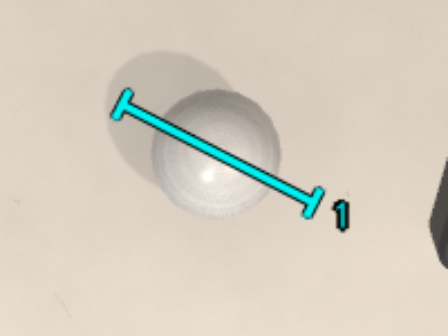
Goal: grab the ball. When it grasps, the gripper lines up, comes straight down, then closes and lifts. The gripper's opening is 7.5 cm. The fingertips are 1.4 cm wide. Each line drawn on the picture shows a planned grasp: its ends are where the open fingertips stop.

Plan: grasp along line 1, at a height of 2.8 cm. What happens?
It's held firmly, and lifts cleanly.
